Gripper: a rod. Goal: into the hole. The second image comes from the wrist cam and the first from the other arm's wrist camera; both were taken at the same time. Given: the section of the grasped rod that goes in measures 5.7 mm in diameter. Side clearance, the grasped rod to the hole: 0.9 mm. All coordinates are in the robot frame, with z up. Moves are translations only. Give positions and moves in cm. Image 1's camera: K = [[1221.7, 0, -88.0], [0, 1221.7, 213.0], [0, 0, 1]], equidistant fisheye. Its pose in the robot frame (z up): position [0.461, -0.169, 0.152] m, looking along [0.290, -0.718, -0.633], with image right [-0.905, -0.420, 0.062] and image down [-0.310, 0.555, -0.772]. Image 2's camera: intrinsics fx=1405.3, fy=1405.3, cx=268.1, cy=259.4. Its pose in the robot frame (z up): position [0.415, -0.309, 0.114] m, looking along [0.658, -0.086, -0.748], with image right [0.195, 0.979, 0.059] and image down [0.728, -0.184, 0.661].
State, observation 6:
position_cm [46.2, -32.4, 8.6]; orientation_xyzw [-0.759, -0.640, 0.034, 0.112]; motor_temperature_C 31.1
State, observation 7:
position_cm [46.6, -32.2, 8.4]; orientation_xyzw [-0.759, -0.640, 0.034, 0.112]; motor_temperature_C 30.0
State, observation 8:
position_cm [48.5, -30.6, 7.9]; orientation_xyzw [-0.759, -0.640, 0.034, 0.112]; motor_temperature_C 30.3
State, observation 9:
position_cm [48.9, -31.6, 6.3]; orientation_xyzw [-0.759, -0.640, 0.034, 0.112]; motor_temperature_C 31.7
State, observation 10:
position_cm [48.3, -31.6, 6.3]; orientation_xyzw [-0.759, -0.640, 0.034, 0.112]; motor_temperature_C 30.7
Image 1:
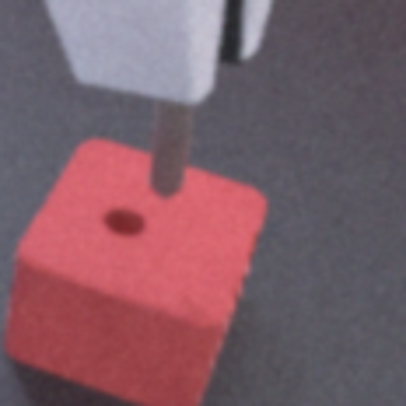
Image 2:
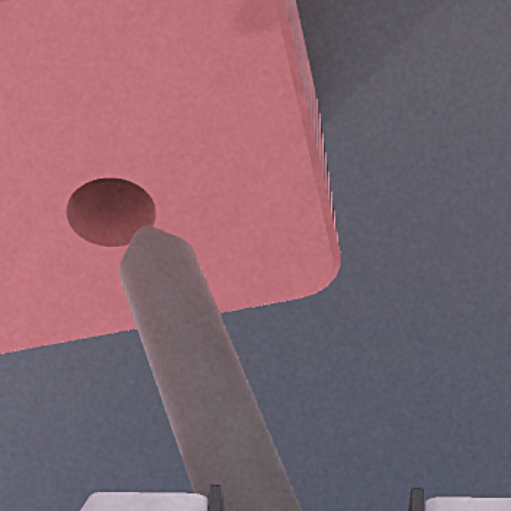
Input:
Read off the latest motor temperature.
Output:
30.7 C
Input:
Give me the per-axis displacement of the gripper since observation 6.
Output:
[2.1, 0.8, -2.3]
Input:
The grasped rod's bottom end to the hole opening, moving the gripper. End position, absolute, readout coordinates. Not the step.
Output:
[48.9, -32.1, 5.1]
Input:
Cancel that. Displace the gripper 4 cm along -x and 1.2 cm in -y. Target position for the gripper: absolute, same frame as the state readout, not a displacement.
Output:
[44.3, -32.8, 6.3]
